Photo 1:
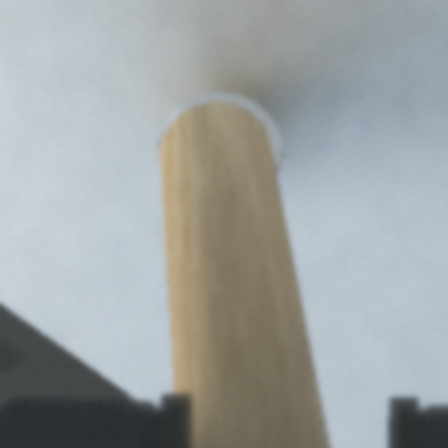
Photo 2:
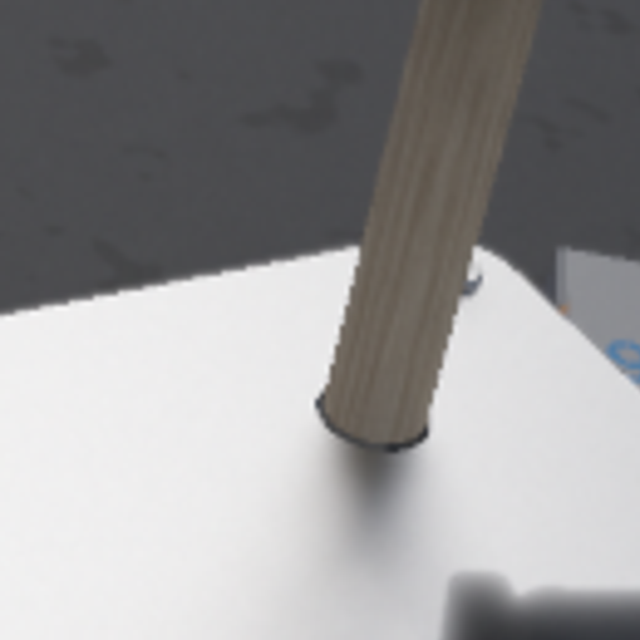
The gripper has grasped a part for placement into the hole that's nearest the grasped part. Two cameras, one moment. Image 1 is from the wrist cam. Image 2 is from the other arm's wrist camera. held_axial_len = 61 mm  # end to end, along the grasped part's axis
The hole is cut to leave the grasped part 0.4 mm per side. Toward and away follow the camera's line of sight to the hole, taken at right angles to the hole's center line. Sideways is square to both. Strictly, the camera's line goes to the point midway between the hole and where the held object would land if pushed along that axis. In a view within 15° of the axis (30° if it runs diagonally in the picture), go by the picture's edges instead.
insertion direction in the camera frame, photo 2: [-0.07, 0.81, 0.58]
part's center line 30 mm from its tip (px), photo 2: (474, 30)
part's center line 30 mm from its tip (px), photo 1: (248, 412)
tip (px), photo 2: (375, 408)
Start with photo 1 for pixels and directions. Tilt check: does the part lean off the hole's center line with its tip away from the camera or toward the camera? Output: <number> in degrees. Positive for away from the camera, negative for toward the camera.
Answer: 1
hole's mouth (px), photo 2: (373, 415)
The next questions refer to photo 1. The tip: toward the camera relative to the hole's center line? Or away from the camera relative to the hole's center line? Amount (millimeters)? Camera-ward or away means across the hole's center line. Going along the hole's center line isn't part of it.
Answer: away, 0.1 mm
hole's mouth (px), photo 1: (220, 151)
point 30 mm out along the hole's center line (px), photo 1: (193, 408)
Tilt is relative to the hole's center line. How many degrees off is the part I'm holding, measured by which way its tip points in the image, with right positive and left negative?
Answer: -5°
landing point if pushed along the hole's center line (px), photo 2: (374, 413)
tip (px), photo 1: (216, 154)
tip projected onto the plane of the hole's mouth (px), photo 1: (216, 151)
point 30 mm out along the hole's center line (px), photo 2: (484, 16)
